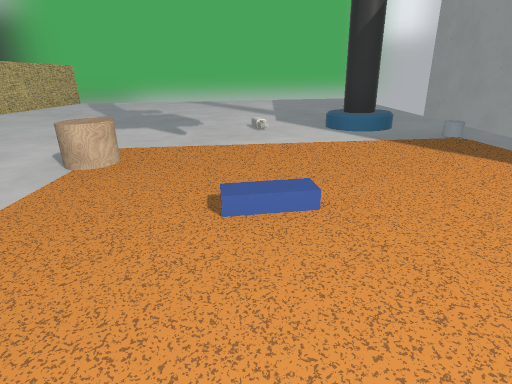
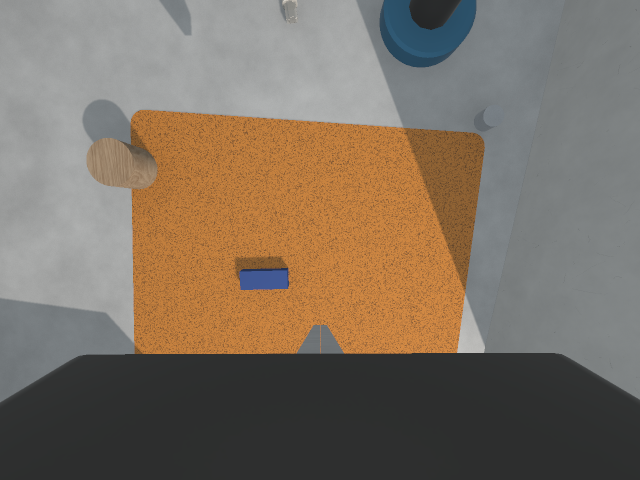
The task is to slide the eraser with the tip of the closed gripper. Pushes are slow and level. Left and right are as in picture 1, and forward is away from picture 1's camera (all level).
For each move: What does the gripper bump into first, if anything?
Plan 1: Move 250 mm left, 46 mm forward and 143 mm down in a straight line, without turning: Nothing
